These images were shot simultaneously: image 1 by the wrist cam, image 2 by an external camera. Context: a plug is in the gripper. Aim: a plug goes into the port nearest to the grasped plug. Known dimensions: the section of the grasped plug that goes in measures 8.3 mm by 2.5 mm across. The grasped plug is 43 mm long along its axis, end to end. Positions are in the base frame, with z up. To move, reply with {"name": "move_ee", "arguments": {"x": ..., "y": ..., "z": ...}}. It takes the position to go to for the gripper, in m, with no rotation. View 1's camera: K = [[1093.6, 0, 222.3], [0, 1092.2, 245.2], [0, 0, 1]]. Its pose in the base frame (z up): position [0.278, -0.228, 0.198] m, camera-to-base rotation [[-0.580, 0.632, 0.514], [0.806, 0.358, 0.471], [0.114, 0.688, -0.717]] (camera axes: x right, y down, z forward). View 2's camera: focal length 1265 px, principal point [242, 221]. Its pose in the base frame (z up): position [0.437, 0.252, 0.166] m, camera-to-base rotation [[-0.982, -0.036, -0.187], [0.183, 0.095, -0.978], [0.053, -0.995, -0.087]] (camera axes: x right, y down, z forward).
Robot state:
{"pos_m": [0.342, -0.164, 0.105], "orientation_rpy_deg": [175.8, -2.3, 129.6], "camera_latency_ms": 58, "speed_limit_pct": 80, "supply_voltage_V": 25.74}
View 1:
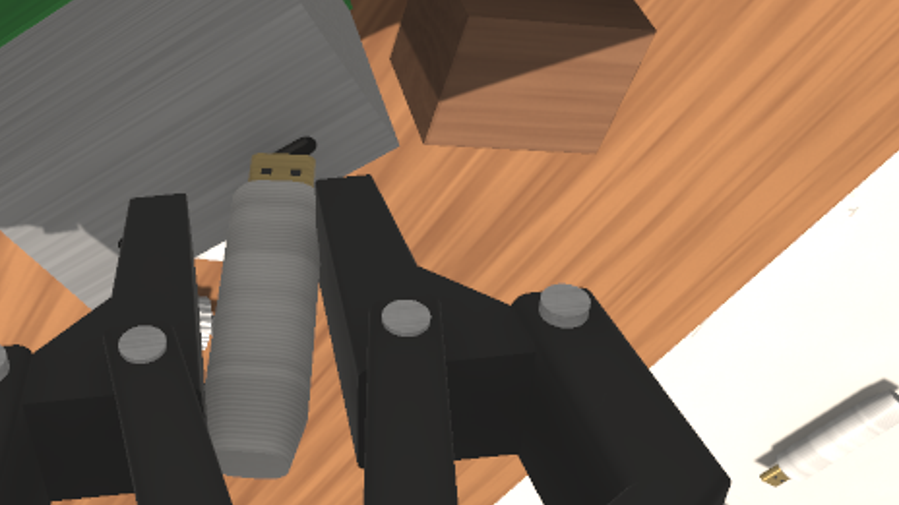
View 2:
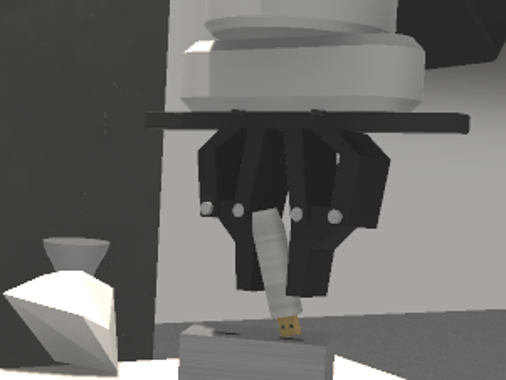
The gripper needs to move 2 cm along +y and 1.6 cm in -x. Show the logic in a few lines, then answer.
Now at [0.342, -0.164, 0.105]
Move by [-0.016, 0.020, 0.000]
x: 0.342 - 0.016 = 0.326
y: -0.164 + 0.020 = -0.144
z: 0.105 + 0.000 = 0.105
So: {"name": "move_ee", "arguments": {"x": 0.326, "y": -0.144, "z": 0.105}}
